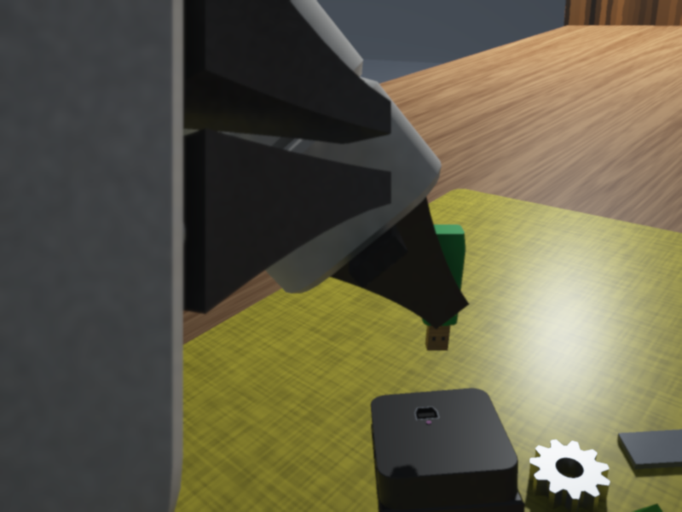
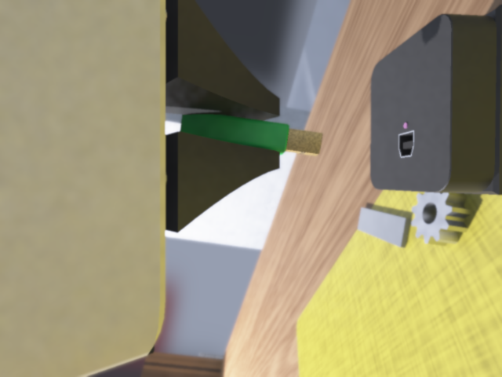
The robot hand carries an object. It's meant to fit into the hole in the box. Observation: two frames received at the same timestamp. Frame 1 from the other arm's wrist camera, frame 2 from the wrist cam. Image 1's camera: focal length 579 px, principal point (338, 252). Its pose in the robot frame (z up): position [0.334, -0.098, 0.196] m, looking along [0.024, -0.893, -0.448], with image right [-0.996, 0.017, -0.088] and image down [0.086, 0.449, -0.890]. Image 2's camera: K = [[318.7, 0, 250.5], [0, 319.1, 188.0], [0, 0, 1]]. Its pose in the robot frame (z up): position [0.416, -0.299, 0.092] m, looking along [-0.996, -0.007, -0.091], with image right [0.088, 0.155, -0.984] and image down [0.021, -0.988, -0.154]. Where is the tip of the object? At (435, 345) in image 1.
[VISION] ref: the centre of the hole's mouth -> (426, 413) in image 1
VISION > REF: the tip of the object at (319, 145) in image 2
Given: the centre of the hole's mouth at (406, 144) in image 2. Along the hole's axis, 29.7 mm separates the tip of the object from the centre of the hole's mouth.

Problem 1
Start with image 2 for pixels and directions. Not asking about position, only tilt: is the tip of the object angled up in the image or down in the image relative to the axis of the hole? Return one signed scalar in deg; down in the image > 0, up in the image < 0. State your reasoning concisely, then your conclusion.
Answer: Tip at (319, 145)
30 mm back along its center line: (236, 133)
If it were straight, that would be at (235, 144)
The difference has a component of 11.1 px up in the image
At about 2.86 px/mm, that's 11.1 / 2.86 = 3.9 mm
Its rear end leans asin(3.9 / 30) = 7° that way, so its tip points down in the image
So: 7

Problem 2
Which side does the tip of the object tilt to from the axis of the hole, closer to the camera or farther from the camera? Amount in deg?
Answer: Closer, 7°

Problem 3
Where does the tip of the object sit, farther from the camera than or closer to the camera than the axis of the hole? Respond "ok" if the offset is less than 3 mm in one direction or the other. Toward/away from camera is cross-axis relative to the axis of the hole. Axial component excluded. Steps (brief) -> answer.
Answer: Image 2: tip at (319, 145), hole at (406, 144)
Image 1: tip at (435, 345), hole at (426, 413)
Let g be the gap along the axis, d the offset away from image 2's camera, and s the offset downward in image 2
s ≈ 0.4 mm
In image 2 it looks 28.0 mm out along the axis: 0.86 g + 0.51 d = 28.0
In image 1 it looks 4.8 mm across the axis (right is positive): 1.0 d = 4.8
Solving: g = 29.7 mm, d = 4.8 mm
So: Farther

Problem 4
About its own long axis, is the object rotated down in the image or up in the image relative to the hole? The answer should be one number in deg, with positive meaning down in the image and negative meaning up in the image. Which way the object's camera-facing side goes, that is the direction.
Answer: -1

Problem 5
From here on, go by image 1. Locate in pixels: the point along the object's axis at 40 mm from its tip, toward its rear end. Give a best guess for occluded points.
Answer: (445, 252)

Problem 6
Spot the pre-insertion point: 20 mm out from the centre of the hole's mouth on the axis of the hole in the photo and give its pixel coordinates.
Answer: (424, 368)

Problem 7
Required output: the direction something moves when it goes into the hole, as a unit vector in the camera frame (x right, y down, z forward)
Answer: [0.09, 0.95, 0.30]

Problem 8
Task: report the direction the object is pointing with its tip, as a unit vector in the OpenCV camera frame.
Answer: [-0.01, 0.90, 0.44]

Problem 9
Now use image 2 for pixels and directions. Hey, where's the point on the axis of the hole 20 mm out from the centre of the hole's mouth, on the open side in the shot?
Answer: (350, 144)

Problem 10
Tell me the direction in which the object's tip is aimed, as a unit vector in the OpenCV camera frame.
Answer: [0.99, 0.14, -0.01]

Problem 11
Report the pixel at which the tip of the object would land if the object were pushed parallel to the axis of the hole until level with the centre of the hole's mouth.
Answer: (398, 145)

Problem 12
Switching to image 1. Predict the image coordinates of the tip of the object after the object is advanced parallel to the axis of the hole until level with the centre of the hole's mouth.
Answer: (438, 412)
